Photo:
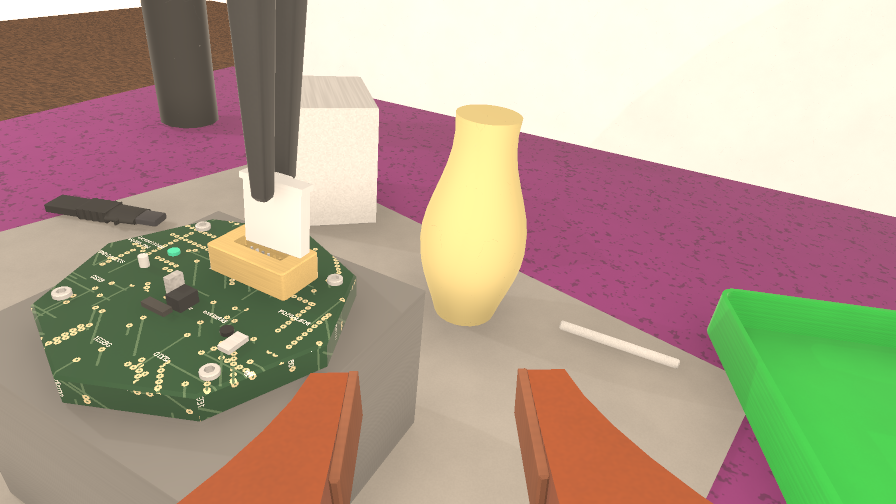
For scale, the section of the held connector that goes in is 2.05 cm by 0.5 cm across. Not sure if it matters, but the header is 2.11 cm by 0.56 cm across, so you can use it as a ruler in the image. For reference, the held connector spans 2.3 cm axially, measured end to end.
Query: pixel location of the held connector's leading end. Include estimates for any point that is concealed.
[277, 246]
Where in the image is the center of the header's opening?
[262, 247]
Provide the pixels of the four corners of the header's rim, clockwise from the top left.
[232, 241], [245, 234], [292, 253], [280, 260]
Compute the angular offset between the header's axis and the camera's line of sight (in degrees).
59 deg
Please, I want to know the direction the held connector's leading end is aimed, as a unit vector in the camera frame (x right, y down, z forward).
[-0.12, 0.87, 0.47]
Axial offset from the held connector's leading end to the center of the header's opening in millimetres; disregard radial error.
9 mm
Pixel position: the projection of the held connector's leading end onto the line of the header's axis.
[260, 224]
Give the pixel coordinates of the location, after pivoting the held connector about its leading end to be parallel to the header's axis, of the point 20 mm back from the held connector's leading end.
[273, 187]
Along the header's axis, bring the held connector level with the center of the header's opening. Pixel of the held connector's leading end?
[279, 269]
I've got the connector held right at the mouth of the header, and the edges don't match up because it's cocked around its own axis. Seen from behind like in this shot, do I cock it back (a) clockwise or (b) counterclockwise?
a
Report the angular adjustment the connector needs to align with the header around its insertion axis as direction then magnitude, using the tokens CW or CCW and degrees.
CW 5
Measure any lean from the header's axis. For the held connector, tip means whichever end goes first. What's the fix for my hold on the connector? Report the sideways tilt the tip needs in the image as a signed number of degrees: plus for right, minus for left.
3°
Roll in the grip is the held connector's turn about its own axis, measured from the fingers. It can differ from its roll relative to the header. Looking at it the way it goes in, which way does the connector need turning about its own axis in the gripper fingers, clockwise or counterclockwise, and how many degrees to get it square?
12° counterclockwise
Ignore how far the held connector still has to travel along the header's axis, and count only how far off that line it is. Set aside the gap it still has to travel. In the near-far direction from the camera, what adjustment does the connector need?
Move it farther from the camera.
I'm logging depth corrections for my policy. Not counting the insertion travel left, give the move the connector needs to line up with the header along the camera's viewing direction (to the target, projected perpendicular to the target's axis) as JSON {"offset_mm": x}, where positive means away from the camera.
{"offset_mm": 15}
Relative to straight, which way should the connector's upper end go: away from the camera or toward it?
Its upper end should go toward the camera.
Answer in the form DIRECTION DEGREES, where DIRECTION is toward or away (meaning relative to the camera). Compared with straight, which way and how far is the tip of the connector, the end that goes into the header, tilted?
toward 2
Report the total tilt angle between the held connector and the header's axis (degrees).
3 deg
